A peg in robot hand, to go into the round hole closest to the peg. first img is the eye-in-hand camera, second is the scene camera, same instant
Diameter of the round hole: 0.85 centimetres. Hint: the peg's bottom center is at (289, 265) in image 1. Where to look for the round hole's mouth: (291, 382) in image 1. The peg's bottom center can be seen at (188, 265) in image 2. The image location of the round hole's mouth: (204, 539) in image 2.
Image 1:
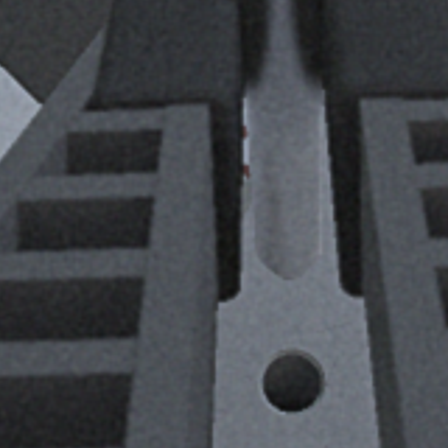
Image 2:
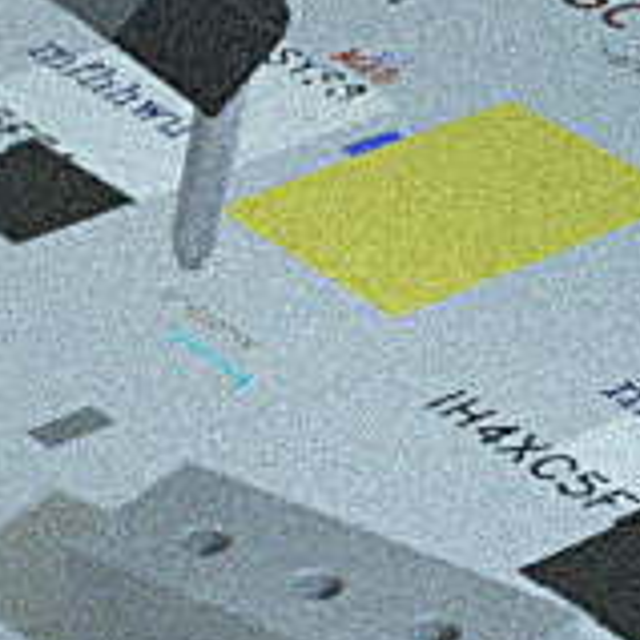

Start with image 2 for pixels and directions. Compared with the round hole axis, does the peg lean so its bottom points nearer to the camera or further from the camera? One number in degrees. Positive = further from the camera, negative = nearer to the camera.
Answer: 1
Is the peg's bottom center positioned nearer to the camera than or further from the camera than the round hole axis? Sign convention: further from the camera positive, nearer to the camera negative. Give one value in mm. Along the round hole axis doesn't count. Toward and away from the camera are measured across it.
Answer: 0.1
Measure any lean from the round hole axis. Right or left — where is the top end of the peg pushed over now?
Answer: It is pushed over to the right.
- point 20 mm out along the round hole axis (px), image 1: (290, 340)
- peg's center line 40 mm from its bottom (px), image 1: (282, 50)
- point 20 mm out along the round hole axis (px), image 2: (200, 437)
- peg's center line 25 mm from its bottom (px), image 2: (215, 127)
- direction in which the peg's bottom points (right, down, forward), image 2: [-0.21, 0.77, 0.60]
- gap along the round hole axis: 52.1 mm
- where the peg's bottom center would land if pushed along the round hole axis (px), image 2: (198, 539)
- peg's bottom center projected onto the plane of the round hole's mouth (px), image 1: (291, 388)
